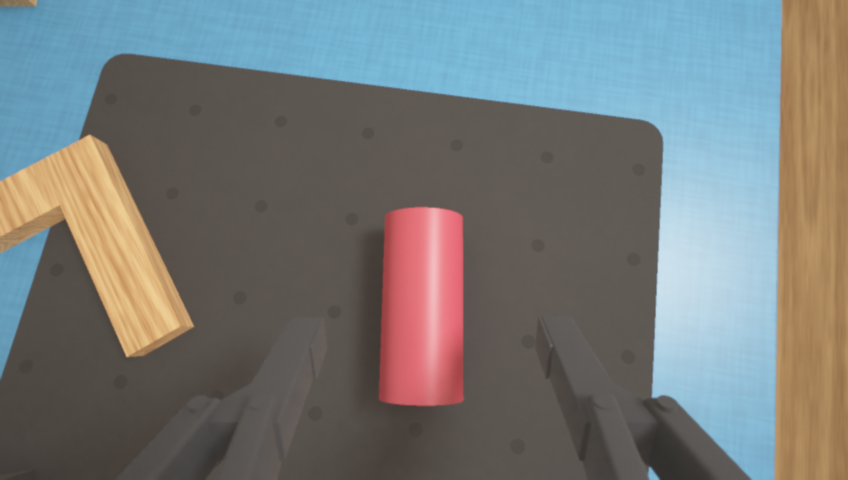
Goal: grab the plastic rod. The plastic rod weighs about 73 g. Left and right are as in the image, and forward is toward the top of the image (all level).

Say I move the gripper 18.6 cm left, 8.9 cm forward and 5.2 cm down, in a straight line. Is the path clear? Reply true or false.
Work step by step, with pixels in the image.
Path of the gripper's tip: [430, 332] to [50, 147]
Height above the table: 6.9 cm to 1.7 cm
Nothing is in the way.
Answer: true

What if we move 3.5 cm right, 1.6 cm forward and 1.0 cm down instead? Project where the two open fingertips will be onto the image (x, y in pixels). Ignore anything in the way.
[430, 288] and [625, 287]

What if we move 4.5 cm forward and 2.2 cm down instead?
[343, 217] and [518, 216]

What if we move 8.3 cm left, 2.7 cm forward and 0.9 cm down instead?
[110, 257] and [299, 256]

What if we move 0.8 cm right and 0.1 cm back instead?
[350, 335] and [562, 335]

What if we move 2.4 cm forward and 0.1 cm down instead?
[329, 263] and [531, 262]

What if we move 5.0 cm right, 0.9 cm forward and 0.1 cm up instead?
[475, 305] and [687, 304]
